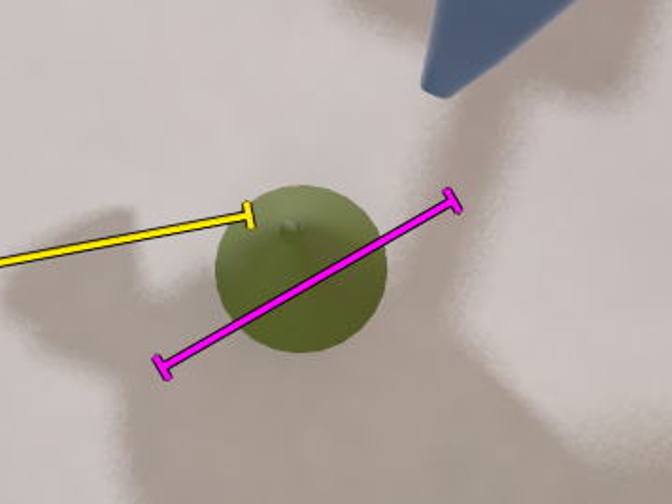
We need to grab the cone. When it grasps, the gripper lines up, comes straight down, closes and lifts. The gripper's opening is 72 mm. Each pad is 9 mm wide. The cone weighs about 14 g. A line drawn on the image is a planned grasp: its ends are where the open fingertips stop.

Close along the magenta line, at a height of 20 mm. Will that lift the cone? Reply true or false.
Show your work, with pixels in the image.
Open fingertips: (162, 367) and (452, 200)
Way in: clear.
The fingers overlap it by 8 mm from their tips.
They meet a corner or a slope.
That's too steep for friction to hold.
Answer: false
